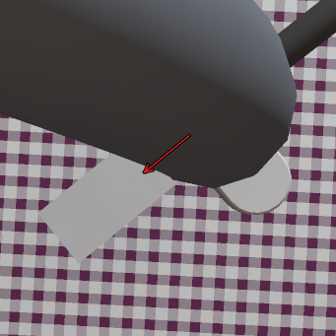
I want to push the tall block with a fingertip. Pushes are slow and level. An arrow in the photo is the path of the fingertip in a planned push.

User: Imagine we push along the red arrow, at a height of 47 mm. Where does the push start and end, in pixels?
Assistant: From (189, 135) to (144, 172)

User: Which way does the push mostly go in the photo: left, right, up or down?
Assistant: left

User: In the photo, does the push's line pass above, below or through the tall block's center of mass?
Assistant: Through it

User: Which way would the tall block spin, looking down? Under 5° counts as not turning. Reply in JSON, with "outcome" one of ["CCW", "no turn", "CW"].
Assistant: {"outcome": "no turn"}
